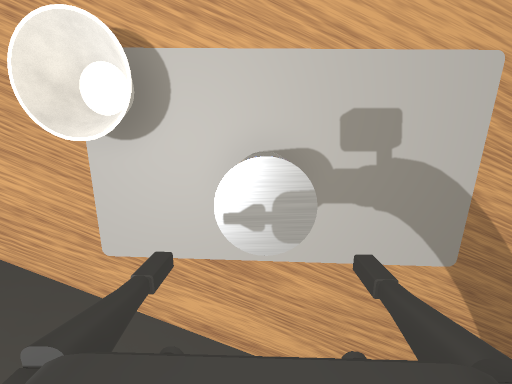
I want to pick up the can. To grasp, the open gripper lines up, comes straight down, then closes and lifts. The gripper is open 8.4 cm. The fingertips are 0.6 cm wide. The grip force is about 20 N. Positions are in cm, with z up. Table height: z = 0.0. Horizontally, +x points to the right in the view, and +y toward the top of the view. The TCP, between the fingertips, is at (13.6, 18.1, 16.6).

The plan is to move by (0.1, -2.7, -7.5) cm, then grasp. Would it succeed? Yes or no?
No

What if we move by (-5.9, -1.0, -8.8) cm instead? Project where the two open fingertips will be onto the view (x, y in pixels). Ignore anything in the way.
(148, 217) and (243, 218)

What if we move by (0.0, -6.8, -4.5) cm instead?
(205, 310) and (318, 312)

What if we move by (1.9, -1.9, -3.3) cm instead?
(225, 259) and (358, 261)

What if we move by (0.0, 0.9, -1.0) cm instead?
(179, 234) and (346, 236)

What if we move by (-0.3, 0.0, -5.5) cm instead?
(200, 220) and (317, 221)

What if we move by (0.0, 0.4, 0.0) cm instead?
(173, 252) and (353, 255)

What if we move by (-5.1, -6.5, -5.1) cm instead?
(142, 299) and (250, 302)
